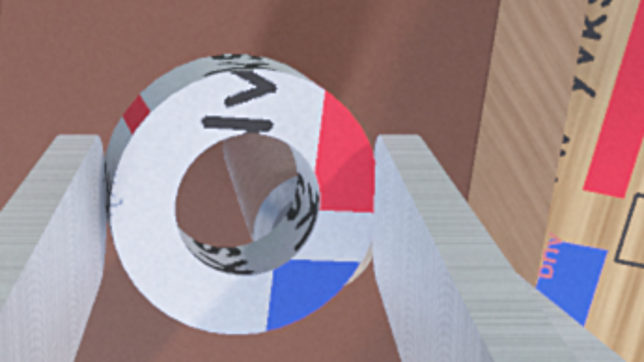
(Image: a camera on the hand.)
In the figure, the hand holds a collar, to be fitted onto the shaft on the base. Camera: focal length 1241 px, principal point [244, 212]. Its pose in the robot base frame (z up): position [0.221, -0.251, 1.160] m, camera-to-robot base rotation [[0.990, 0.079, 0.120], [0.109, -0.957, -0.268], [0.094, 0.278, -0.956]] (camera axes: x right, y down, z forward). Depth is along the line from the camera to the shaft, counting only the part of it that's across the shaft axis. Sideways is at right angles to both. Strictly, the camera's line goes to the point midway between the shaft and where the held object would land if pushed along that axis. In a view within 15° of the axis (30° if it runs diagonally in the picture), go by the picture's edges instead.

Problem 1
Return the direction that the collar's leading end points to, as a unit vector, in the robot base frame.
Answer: [-0.11, 0.00, -0.99]

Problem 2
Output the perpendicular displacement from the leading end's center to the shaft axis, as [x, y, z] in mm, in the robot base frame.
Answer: [12.6, -7.6, 0.0]

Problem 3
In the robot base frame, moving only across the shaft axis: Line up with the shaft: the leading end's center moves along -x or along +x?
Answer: +x

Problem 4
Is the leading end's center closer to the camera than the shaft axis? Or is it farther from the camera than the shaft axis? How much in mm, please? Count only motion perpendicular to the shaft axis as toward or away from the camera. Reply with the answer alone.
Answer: closer, 12.7 mm

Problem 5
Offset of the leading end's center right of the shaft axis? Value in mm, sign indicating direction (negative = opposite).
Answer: -7.4

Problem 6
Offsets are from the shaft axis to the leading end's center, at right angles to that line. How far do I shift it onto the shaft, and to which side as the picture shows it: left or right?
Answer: 7.4 mm to the right
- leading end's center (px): [230, 181]
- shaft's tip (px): [318, 238]
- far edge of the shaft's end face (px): [336, 279]
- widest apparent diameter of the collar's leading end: 256 px
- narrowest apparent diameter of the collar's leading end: 242 px
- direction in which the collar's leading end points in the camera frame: [-0.20, -0.28, 0.94]
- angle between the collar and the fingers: 12 degrees
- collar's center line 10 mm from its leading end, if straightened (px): [237, 203]
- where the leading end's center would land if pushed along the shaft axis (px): [227, 173]
